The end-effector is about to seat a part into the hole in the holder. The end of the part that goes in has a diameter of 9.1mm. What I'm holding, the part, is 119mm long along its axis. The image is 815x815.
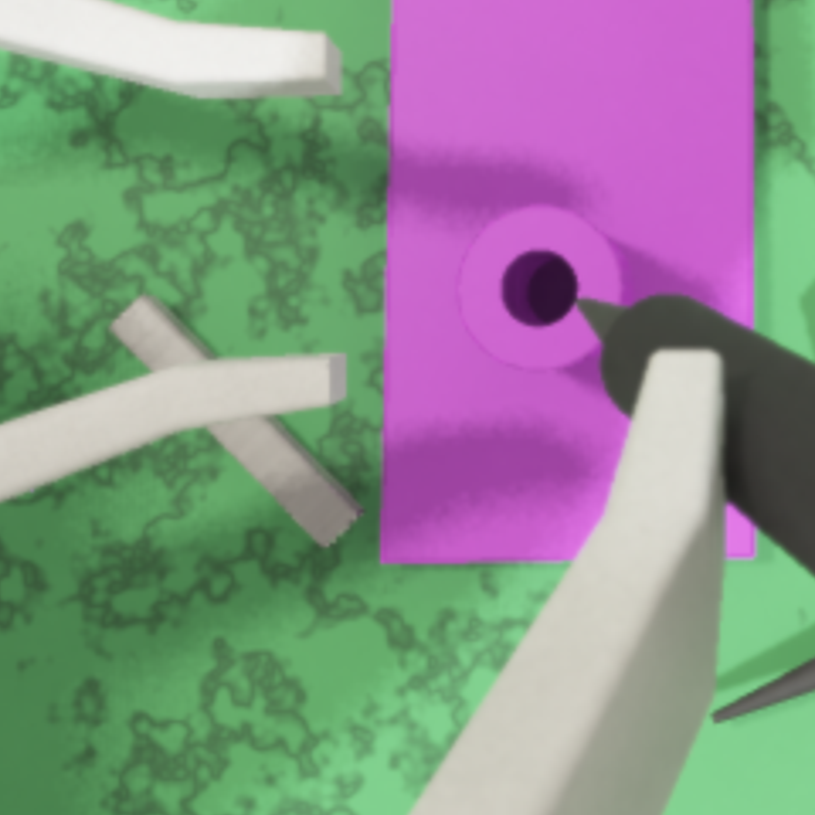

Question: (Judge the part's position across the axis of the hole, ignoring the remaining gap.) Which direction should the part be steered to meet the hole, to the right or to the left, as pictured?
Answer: It should be steered to the left.
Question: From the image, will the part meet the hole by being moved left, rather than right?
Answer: Yes
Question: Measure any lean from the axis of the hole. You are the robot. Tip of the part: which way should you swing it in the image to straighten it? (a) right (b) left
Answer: a
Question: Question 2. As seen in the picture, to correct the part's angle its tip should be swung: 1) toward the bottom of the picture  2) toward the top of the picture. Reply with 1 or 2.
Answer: 1
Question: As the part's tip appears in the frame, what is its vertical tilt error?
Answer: Tip tilted up
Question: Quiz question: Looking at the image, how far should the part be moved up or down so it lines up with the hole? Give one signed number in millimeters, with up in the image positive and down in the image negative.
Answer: +2.2 mm
